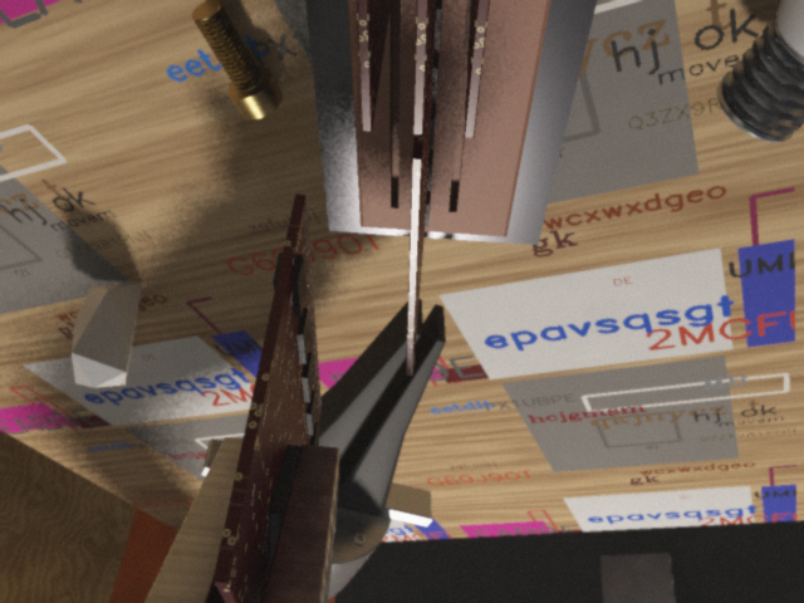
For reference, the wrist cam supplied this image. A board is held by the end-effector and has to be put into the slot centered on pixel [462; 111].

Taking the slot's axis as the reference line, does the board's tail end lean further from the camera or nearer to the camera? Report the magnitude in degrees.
0 degrees
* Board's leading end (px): (311, 320)
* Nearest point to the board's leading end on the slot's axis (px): (450, 334)

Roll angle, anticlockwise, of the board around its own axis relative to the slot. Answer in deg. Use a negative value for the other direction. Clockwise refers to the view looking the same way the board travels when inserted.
-2
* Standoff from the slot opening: 6.22 cm
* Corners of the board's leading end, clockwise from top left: (296, 199), (306, 200), (321, 403), (314, 402)
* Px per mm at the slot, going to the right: 4.3
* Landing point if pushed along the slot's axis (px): (350, 99)
